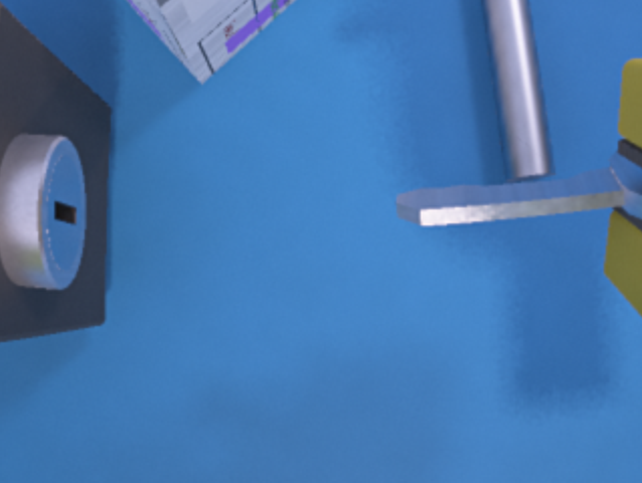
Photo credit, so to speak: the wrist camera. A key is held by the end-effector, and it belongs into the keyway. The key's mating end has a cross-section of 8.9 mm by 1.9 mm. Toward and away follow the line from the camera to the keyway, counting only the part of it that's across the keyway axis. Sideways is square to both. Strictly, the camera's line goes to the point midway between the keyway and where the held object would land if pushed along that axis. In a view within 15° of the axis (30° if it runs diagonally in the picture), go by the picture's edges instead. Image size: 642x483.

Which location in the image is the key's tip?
(397, 206)
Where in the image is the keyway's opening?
(65, 213)
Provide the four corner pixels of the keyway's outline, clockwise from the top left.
(54, 200), (76, 207), (75, 225), (53, 219)
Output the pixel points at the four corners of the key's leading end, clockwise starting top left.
(397, 194), (398, 209), (397, 217), (395, 202)
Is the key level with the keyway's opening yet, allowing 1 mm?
No
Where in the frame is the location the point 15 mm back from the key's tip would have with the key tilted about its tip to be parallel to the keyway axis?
(519, 200)
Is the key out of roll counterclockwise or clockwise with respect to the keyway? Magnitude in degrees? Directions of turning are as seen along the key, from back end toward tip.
25° counterclockwise
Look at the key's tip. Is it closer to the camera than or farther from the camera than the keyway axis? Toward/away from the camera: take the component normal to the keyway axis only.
Closer
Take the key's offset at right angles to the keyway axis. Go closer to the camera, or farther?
Farther.
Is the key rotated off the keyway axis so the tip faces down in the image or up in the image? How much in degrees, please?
2° down
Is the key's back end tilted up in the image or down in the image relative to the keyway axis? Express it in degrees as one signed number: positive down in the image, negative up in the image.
-2
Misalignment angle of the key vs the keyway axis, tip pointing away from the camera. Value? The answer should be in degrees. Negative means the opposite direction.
11
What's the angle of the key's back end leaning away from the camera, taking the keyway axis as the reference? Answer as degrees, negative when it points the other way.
-11
